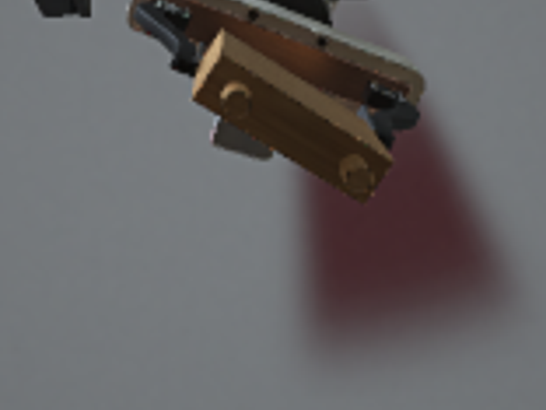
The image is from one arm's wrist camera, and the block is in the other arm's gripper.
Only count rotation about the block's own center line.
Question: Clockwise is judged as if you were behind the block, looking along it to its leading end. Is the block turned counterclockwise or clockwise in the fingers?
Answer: counterclockwise
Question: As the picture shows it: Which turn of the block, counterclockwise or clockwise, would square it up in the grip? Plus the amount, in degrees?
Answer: 11° counterclockwise
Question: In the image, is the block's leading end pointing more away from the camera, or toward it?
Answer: toward
